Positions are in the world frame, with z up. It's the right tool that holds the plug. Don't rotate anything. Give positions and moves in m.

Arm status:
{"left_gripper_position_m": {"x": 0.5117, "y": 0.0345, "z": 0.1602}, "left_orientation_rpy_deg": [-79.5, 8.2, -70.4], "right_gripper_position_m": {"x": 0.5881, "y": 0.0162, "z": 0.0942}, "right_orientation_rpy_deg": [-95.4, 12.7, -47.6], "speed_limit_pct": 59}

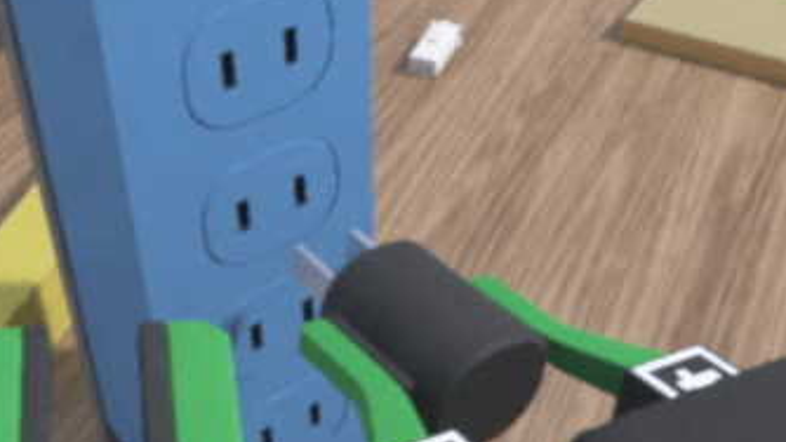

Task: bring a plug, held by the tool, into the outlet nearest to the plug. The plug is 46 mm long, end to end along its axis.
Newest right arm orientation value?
[-95.4, 12.7, -47.6]
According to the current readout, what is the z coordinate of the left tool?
0.1602 m
